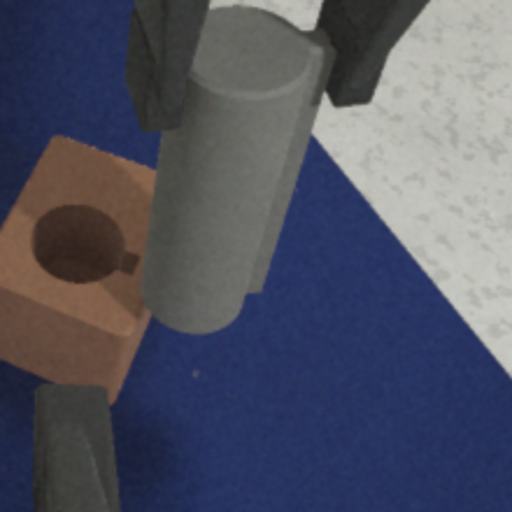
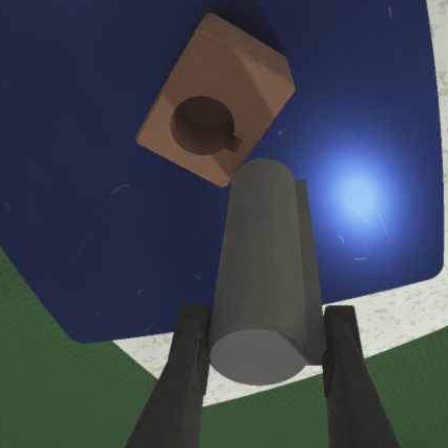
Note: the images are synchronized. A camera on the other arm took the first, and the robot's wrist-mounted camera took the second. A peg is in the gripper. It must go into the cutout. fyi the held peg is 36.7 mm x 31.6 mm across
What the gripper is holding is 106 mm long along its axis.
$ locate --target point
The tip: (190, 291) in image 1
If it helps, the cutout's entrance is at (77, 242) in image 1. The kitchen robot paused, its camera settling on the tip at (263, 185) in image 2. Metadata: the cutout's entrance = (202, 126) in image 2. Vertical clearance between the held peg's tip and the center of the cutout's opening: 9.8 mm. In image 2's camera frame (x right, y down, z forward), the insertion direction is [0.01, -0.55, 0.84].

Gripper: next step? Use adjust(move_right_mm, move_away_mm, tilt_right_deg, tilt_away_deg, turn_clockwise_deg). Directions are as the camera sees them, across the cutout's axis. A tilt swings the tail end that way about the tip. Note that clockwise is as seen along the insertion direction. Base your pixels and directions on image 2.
adjust(-32.2, -25.4, 3, 2, 33)
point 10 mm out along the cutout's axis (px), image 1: (80, 225)
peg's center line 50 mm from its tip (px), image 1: (212, 193)
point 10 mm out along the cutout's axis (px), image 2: (200, 135)
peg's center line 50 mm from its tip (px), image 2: (261, 247)
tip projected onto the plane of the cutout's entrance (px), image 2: (262, 175)
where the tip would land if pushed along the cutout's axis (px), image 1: (185, 306)

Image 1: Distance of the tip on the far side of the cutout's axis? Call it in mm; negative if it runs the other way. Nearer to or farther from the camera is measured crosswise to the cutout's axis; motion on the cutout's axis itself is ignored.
-14.1

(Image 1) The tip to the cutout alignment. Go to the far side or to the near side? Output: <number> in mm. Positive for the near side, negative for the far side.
-14.1
